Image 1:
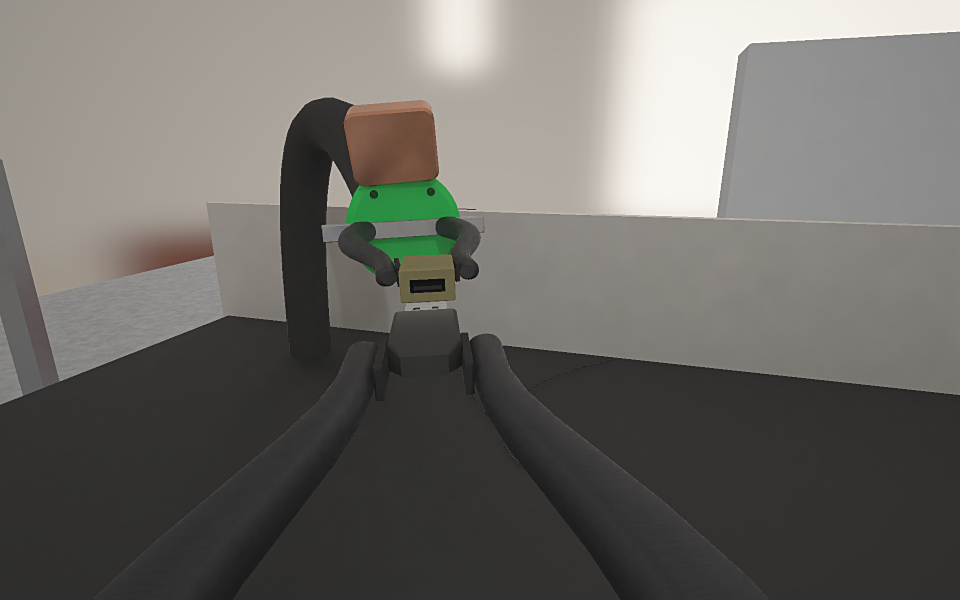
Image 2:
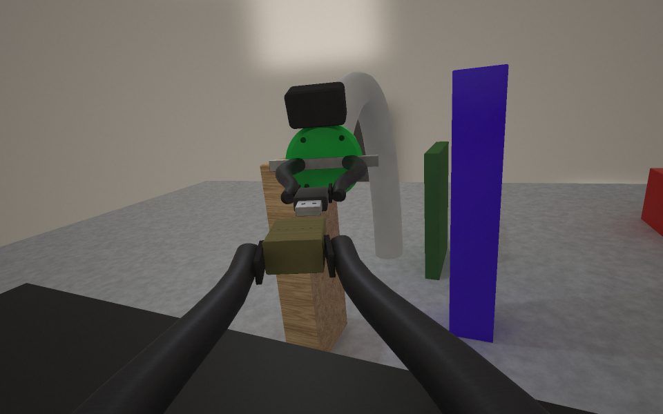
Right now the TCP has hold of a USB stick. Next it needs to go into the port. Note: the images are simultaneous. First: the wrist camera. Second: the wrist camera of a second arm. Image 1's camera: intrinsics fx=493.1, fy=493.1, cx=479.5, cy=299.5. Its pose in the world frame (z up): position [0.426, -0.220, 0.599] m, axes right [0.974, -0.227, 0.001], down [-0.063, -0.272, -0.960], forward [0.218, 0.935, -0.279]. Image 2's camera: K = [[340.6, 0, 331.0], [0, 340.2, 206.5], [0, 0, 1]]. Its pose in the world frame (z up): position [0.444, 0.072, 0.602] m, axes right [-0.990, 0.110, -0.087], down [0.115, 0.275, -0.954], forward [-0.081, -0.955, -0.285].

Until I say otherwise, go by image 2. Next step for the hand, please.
It's lined up and straight, so push it straight in.
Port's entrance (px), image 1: [427, 285]
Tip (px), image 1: [426, 309]
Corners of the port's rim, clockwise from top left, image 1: [409, 280], [444, 278], [445, 291], [410, 293]
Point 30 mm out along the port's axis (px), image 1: [426, 312]
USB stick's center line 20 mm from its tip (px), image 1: [425, 333]
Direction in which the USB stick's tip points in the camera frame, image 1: [-0.09, -0.29, 0.95]
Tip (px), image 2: [308, 211]
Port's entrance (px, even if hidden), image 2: [301, 231]
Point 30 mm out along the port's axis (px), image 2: [308, 209]
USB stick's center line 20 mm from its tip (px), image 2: [311, 200]
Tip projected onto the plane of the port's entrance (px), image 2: [301, 231]
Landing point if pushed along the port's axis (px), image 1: [427, 285]

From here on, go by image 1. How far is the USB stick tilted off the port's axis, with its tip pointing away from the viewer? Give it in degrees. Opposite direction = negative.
0
